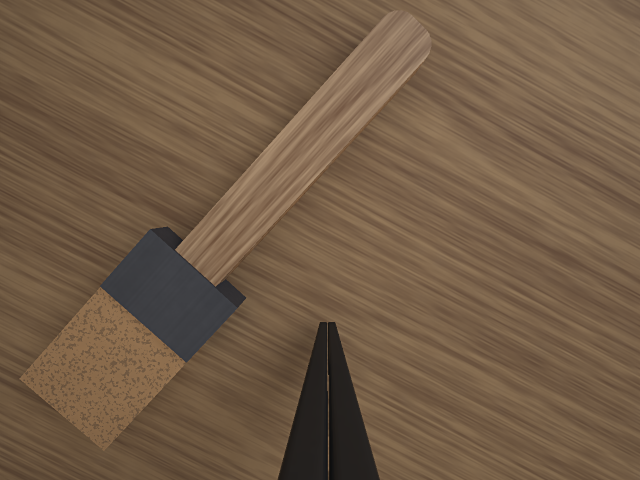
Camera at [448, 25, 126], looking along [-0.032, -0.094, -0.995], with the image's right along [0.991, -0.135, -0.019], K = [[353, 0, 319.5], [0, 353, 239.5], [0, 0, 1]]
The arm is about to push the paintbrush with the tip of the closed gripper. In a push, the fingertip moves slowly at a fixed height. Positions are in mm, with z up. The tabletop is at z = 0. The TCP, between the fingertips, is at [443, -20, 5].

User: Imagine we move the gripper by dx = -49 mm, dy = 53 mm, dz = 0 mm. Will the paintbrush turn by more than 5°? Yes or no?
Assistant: Yes

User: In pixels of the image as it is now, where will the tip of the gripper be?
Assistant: [167, 203]
